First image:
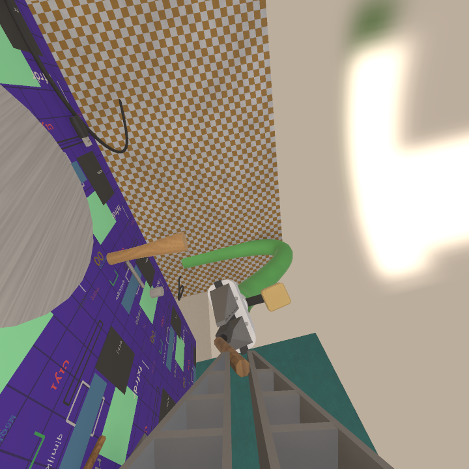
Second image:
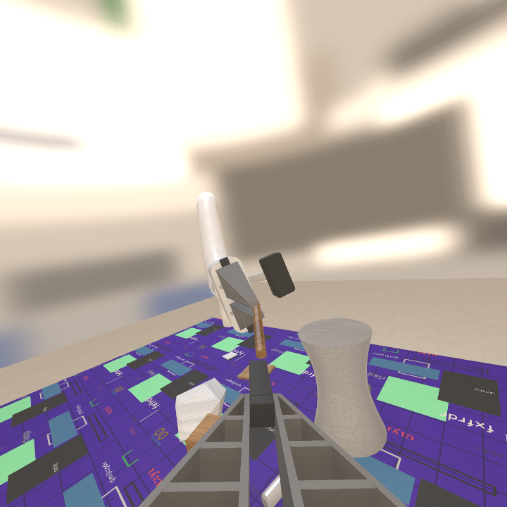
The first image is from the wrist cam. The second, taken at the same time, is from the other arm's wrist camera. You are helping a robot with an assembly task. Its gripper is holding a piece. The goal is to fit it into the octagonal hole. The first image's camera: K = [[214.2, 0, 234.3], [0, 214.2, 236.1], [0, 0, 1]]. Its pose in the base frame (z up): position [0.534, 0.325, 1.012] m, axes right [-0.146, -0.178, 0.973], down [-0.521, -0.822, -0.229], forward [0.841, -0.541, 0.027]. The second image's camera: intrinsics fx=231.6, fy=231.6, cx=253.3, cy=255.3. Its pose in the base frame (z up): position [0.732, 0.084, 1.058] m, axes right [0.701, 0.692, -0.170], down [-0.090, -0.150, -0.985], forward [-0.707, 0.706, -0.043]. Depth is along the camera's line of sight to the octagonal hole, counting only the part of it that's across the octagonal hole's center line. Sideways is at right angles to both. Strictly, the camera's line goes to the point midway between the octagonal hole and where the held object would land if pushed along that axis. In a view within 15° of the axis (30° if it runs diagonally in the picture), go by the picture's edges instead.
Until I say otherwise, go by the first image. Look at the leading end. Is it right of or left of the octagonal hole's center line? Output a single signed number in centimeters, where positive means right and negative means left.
-0.21
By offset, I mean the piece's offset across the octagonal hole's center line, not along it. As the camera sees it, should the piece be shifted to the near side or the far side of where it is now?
the far side
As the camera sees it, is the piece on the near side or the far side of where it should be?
the near side
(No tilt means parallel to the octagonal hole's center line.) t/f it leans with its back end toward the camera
true
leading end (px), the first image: [218, 341]
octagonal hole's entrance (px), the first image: [222, 338]
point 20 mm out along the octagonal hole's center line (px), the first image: [219, 347]
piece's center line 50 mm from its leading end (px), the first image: [235, 360]
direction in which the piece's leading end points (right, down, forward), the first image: [-0.24, 0.28, 0.93]
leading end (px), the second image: [261, 354]
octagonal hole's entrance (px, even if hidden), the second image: [257, 369]
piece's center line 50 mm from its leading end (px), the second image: [257, 312]
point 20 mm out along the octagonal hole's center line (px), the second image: [256, 354]
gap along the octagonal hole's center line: 1.80 cm
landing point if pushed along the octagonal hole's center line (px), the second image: [263, 368]
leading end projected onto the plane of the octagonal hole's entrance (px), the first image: [221, 334]
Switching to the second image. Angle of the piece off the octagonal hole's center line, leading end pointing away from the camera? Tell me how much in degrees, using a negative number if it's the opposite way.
18
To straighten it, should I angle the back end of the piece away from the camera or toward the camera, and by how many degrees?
Away from the camera, 18 degrees
